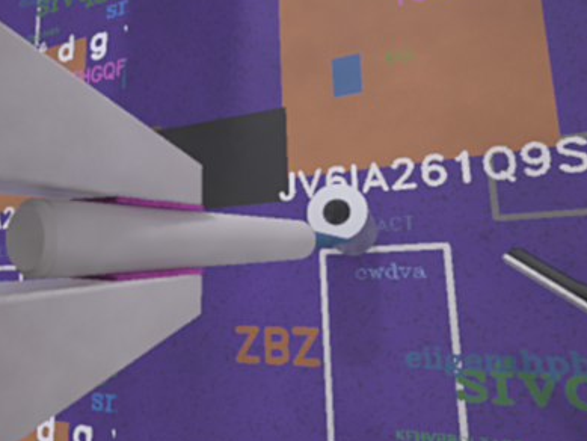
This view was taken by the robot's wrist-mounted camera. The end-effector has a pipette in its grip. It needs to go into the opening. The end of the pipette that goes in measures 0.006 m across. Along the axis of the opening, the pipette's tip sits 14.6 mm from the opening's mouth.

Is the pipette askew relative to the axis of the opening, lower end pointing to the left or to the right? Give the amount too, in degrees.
right, 11.0°
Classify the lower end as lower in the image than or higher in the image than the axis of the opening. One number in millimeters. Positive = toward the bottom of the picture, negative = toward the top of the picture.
12.2
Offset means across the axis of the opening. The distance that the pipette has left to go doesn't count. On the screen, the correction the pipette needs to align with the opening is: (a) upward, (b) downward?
(a) upward
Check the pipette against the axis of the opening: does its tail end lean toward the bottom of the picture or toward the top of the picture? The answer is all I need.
down
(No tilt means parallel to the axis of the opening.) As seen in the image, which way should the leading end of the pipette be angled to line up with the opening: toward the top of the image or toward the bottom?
bottom
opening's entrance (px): [336, 211]
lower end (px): [348, 240]
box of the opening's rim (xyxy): [322, 198, 351, 225]
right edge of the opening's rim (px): [351, 210]
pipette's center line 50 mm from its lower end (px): [276, 239]
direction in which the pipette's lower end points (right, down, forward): [0.59, 0.02, 0.81]
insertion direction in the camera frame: [0.43, 0.16, 0.89]
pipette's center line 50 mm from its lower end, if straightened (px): [317, 207]
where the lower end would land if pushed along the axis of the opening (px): [353, 246]
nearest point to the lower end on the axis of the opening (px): [329, 203]
